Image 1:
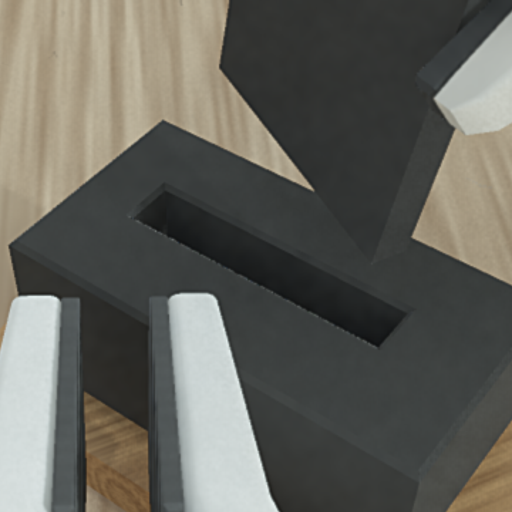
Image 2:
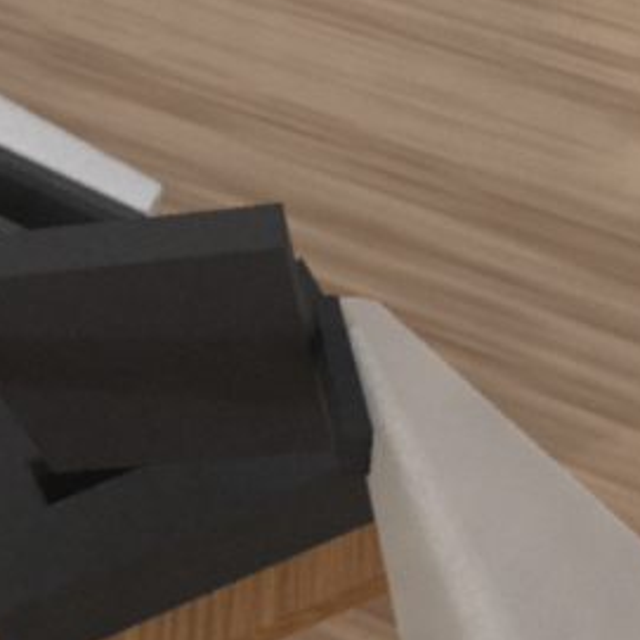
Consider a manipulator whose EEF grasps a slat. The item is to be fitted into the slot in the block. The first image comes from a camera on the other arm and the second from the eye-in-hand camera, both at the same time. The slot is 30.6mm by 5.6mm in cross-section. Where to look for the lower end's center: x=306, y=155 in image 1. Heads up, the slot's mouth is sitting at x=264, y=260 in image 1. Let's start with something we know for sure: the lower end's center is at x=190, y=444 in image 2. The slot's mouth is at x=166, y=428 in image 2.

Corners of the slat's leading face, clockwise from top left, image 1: x=218, y=69, x=251, y=59, x=405, y=251, x=370, y=265
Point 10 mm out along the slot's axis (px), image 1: x=268, y=186
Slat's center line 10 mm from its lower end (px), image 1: x=326, y=78
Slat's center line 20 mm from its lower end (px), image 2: x=152, y=360
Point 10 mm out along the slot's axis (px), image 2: x=161, y=386
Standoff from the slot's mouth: 9.1 mm
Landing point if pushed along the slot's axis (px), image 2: x=193, y=481
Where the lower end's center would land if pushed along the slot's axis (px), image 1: x=301, y=222

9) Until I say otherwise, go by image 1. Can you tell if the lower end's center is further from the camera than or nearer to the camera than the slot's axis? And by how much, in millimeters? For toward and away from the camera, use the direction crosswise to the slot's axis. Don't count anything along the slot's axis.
Further, 6.0 mm

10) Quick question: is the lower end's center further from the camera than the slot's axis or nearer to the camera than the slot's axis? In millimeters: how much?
Further, 6.0 mm

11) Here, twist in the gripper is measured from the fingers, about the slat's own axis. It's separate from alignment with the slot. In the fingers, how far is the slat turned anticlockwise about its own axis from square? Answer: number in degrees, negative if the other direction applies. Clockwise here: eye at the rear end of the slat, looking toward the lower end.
0

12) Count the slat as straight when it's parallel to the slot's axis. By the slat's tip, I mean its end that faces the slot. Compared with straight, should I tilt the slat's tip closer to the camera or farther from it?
Closer to the camera.

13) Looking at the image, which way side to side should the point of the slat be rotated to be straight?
Right

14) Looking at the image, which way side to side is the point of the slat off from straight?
Left

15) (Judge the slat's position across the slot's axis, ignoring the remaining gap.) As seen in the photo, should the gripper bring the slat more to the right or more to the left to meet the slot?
It should bring it more to the left.

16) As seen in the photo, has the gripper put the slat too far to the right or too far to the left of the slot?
It has put it too far to the right.

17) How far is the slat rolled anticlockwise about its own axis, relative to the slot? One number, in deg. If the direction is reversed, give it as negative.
-24

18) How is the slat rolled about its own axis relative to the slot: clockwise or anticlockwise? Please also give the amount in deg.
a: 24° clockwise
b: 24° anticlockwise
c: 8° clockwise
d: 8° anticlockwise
a

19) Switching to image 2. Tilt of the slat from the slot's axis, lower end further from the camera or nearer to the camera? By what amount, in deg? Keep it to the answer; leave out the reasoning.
Further, 2°

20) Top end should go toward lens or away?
away

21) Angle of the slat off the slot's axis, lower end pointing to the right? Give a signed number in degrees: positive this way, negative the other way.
8

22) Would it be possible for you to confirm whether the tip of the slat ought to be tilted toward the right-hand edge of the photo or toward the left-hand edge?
It ought to be tilted toward the left-hand edge.
